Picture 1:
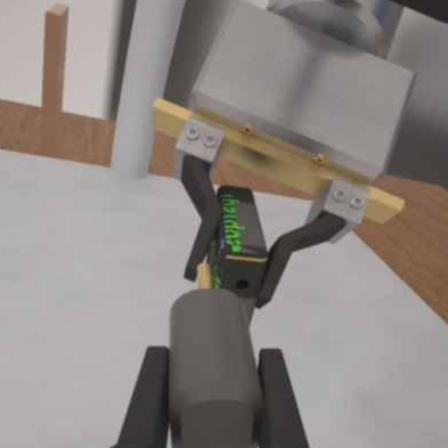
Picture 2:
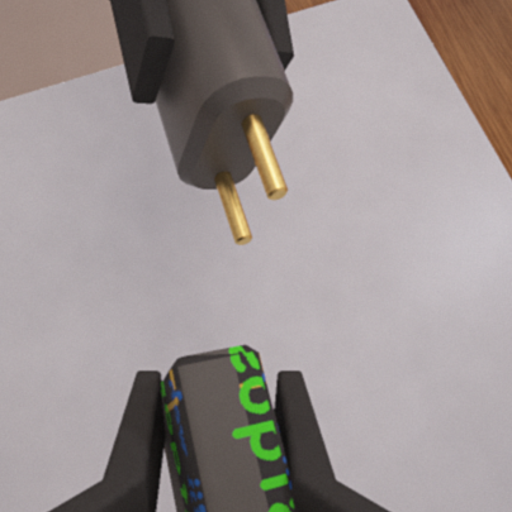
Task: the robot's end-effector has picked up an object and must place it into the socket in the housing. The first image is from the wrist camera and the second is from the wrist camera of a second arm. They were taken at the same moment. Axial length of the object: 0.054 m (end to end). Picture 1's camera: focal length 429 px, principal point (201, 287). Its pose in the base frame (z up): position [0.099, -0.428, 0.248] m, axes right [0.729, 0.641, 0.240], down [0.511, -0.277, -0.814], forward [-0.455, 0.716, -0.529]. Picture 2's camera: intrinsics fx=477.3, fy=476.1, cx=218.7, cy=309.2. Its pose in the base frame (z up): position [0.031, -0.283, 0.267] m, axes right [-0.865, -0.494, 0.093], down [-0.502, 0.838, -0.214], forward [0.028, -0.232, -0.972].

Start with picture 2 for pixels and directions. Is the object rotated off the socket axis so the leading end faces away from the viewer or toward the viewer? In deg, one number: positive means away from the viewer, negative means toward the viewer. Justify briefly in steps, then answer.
Leading end at (260, 220)
50 mm back along its center line: (197, 41)
If it were straight, that would be at (209, 31)
The difference has a component of 6.2 px away from the viewer
At about 3.28 px/mm, that's 6.2 / 3.28 = 1.9 mm
Its rear end leans asin(1.9 / 50) = 2° that way, so its leading end points toward the viewer
Answer: -2

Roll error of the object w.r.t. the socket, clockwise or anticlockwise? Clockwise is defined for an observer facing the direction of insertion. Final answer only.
anticlockwise

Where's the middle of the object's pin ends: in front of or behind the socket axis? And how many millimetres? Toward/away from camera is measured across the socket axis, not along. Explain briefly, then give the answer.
Picture 2: leading end at (260, 220), socket at (189, 371)
Picture 1: leading end at (203, 290), socket at (238, 304)
Let g be the gap along the axis, d the offset away from picture 2's camera, and s the offset to the right in picture 2
s ≈ 23.3 mm
In picture 2 it looks 28.1 mm out along the axis: 0.99 g - 0.12 d + 0.01 s = 28.1
In picture 1 it looks -5.7 mm out along the axis: 0.62 g + 0.67 d - 0.4 s = -5.7
Solving: g = 25.9 mm, d = -18.6 mm
Answer: in front, 18.6 mm

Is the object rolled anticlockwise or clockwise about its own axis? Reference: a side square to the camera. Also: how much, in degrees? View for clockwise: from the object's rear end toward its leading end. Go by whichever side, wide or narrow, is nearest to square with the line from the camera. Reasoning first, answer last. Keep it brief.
Across its leading end, its midline runs from (251, 221) to (268, 219)
Square to the camera, that would run from (250, 224) to (269, 217)
So it's rolled about 32° anticlockwise
Answer: anticlockwise, 32°

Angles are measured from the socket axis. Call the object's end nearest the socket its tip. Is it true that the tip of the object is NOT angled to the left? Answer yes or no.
yes

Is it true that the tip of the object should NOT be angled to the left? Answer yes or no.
no
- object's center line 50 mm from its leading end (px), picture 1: (215, 423)
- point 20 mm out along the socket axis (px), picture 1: (242, 336)
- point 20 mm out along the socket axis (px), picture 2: (172, 293)
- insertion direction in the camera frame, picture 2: [0.22, 0.95, -0.23]
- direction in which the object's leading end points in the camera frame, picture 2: [0.28, 0.92, -0.27]
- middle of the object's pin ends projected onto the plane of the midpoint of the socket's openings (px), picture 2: (290, 336)
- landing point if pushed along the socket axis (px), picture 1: (203, 250)
